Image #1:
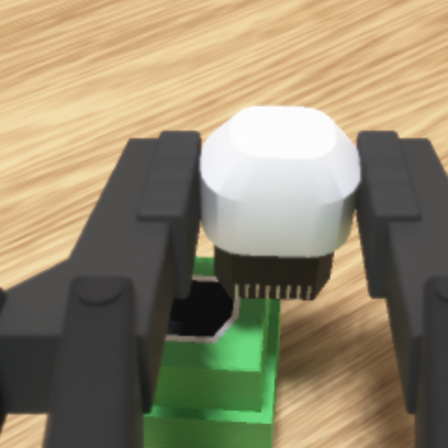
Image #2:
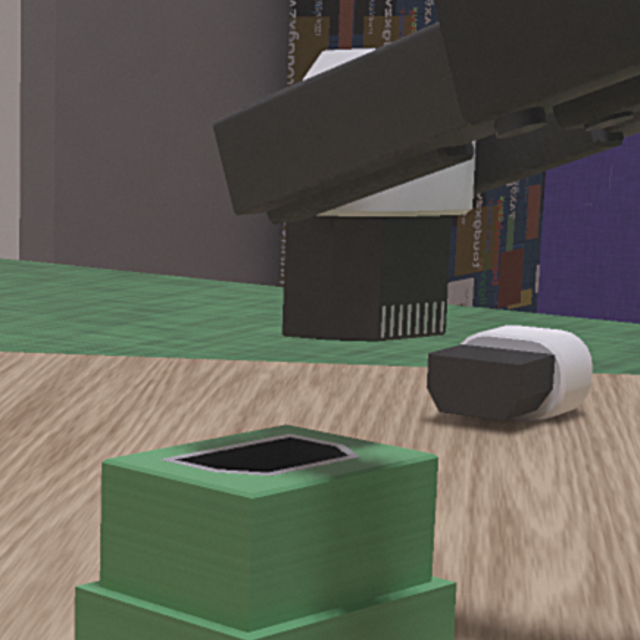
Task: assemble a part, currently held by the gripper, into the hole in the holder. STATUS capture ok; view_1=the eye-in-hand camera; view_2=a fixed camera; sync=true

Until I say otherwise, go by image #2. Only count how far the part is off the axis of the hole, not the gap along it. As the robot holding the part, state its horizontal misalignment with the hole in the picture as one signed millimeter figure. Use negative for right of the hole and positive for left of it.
-10.8 mm

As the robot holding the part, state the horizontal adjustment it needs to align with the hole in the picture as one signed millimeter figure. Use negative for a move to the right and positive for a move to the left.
+10.8 mm

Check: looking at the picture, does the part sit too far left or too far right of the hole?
Too far right

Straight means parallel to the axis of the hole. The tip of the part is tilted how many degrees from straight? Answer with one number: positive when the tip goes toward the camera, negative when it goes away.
+4°

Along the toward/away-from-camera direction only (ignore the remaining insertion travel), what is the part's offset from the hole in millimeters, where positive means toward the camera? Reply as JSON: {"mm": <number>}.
{"mm": -12.9}
